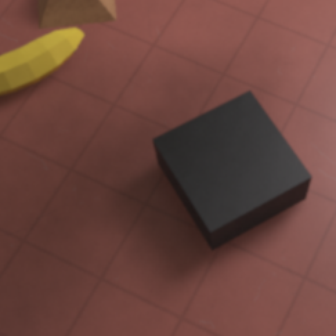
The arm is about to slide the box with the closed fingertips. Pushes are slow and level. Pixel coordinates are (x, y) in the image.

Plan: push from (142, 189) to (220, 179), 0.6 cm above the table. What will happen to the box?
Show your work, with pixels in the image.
In the image, it goes mostly right.
The center of mass is at (231, 169). Projected to the push's height, it's at (231, 177).
The push's line passes through the center of mass.
Pushing right, through the center of mass, slides it with almost no turn.
Answer: It slides along with almost no turn.
